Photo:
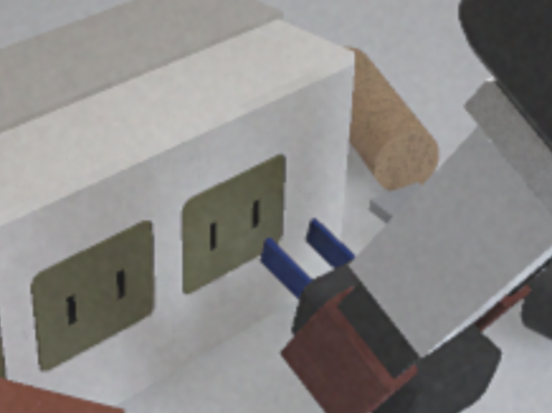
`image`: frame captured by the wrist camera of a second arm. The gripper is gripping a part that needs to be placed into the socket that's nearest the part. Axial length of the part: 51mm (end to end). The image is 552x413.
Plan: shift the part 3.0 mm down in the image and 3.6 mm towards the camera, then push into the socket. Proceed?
No. Tilt the part's tail end 12° up in the image and 5° towards the camera, pivoting on its tip. Then make that move, and guide it straight in.

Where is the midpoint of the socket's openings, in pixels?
(234, 225)

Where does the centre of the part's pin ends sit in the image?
(286, 238)

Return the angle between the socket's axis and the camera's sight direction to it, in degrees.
53

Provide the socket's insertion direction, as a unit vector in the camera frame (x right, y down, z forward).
[-0.69, -0.47, 0.55]

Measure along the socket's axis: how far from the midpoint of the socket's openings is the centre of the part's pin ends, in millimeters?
10.9 mm

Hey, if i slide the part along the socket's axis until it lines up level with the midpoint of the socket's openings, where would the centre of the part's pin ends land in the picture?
(250, 217)
